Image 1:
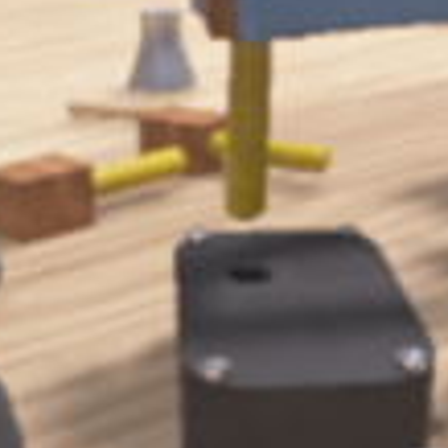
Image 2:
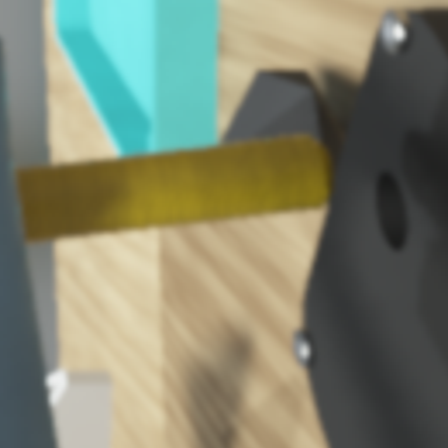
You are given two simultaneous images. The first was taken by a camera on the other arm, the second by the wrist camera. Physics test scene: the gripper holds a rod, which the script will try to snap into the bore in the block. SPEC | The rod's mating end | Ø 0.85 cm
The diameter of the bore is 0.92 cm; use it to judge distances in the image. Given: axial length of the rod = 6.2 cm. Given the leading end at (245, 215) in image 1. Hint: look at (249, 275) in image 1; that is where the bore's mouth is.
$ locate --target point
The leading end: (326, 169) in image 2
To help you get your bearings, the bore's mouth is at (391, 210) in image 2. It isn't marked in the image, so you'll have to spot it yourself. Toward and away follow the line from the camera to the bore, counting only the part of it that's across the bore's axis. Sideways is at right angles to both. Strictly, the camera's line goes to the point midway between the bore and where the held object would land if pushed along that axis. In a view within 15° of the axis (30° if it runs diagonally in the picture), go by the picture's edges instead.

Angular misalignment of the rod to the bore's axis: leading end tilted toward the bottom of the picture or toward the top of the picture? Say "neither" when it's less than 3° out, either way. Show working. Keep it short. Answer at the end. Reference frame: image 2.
Leading end at (326, 169)
30 mm back along its center line: (74, 199)
If it were straight, that would be at (74, 177)
The difference has a component of 21.6 px toward the bottom of the picture
At about 9.09 px/mm, that's 21.6 / 9.09 = 2.4 mm
Its rear end leans asin(2.4 / 30) = 5° that way, so its leading end points toward the top of the picture
=> Up
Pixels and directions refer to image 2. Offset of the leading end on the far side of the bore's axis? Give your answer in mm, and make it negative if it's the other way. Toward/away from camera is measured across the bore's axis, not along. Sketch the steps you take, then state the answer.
Image 2: leading end at (326, 169), bore at (391, 210)
Image 1: leading end at (245, 215), bore at (249, 275)
Let g be the gap along the axis, d the offset away from image 2's camera, and s the offset downward in image 2
s ≈ -4.9 mm
In image 2 it looks 6.6 mm out along the axis: 0.92 g + 0.38 d + 0.01 s = 6.6
In image 1 it looks 11.5 mm out along the axis: 0.93 g - 0.3 d - 0.2 s = 11.5
Solving: g = 9.5 mm, d = -5.6 mm
=> -5.6
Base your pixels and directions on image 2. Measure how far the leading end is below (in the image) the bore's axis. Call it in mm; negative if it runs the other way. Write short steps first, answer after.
Leading end at (326, 169), bore at (391, 210)
Gap along the axis ≈ 9.5 mm
Pushed straight in, it lands at (403, 167)
Its miss has a component of 43.4 px toward the top of the picture
Scale that way ≈ 8.92 px/mm
Offset = 43.4 / 8.92 = 4.9 mm
=> -4.9
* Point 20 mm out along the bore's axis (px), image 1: (249, 175)
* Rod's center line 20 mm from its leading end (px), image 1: (248, 118)
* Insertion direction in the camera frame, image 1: [0.01, 0.95, 0.31]
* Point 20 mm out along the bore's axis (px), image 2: (229, 216)
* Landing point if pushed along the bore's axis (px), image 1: (245, 261)
